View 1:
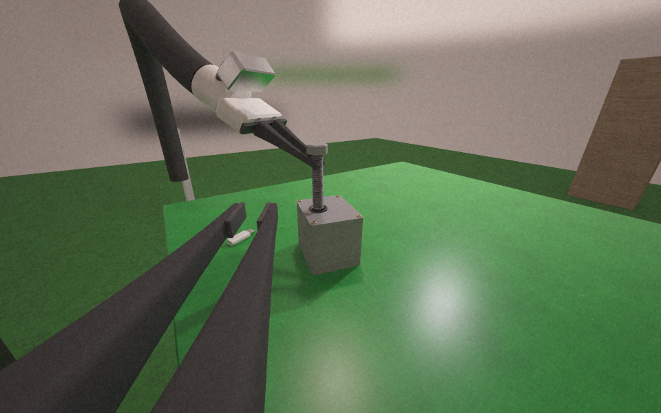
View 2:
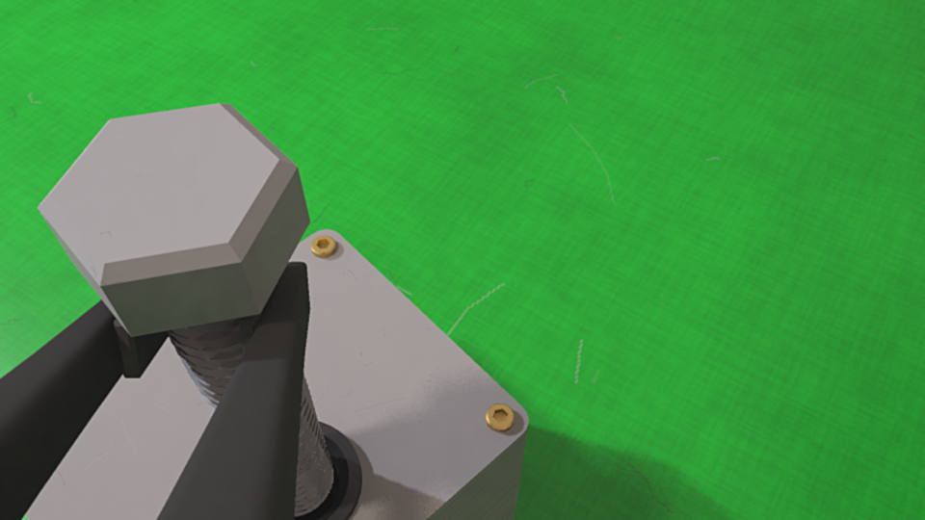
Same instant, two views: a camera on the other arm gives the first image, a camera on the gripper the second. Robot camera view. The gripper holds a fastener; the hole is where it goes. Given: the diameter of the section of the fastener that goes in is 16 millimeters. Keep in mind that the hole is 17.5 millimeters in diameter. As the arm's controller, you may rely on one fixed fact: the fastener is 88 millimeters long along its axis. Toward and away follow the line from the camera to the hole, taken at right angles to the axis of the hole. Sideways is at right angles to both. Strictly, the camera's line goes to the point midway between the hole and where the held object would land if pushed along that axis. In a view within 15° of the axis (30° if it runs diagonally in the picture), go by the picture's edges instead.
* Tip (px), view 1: (318, 207)
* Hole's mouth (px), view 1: (318, 207)
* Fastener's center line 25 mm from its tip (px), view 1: (317, 190)
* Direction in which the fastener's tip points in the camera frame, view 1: [0.00, 0.92, 0.38]
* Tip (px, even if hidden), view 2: (294, 479)
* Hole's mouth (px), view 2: (294, 479)
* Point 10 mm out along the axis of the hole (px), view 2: (285, 459)
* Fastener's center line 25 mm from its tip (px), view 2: (271, 424)
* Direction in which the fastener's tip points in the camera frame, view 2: [0.00, 0.60, 0.80]
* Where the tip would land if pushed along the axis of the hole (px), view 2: (294, 479)
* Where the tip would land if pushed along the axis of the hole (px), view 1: (318, 207)
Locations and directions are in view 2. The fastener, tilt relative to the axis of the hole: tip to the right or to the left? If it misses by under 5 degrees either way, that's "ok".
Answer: ok
